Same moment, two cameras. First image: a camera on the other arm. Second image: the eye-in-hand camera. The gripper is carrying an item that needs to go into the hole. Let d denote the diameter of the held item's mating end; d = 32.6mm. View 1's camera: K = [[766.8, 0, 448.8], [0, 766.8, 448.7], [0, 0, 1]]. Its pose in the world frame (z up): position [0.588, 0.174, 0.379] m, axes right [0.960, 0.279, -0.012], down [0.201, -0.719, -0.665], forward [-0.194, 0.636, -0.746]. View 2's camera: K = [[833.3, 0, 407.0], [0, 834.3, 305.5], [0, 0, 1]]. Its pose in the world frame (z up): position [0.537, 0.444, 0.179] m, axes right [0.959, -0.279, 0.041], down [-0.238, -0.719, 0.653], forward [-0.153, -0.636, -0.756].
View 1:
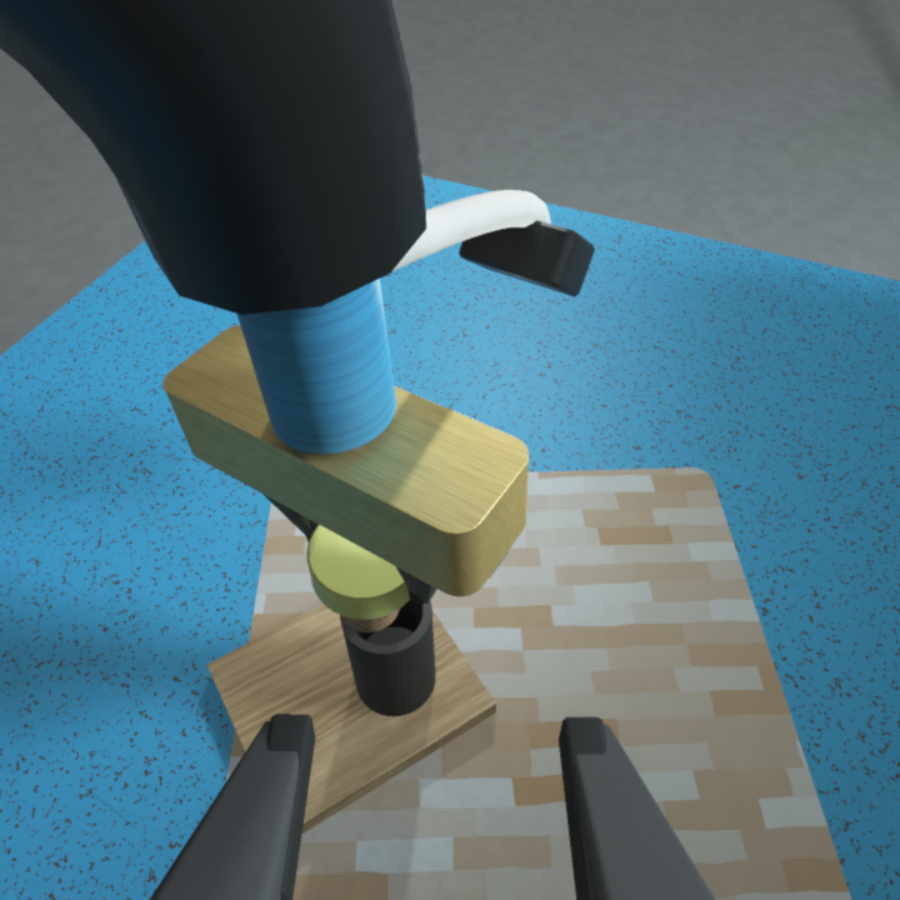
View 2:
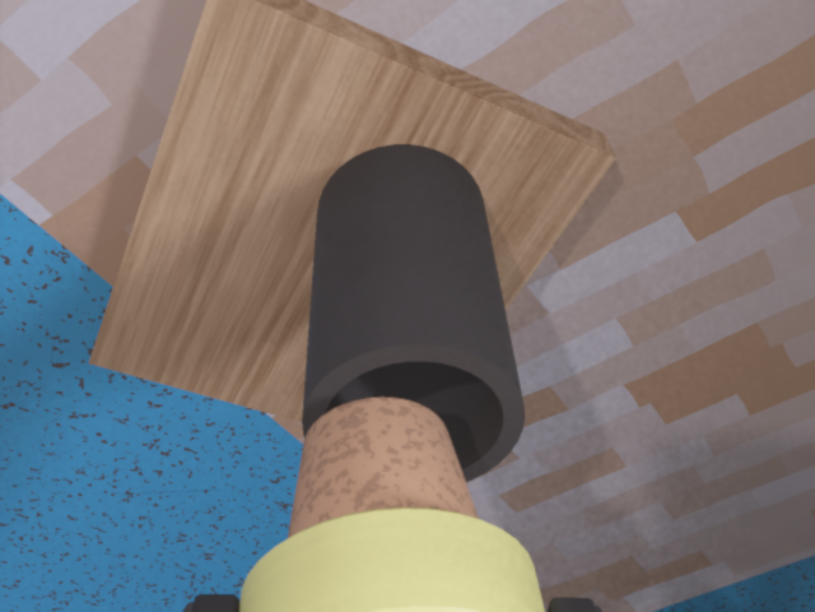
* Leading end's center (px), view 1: (369, 604)
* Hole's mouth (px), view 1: (386, 611)
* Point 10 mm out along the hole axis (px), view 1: (384, 599)
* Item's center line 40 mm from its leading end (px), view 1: (365, 556)
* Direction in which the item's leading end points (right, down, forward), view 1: [-0.04, 0.64, 0.76]
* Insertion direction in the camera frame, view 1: [0.01, 0.67, 0.75]
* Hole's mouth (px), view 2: (413, 425)
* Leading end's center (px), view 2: (376, 447)
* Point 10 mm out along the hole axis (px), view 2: (416, 469)
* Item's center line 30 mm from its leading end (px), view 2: (389, 598)
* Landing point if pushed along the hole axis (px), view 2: (376, 435)
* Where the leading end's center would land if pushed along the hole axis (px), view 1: (370, 608)

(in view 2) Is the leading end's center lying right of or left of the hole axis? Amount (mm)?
Left, 7 mm

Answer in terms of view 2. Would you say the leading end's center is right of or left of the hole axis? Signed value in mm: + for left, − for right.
7

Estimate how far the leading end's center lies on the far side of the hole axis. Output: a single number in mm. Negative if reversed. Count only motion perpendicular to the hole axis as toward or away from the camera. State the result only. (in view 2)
2

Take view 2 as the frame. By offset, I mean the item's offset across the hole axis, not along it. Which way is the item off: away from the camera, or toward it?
away

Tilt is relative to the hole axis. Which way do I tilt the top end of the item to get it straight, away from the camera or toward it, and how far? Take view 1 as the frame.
Away from the camera, 2 degrees

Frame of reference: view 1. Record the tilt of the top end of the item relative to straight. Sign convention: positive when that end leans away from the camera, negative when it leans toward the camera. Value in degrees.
-2°
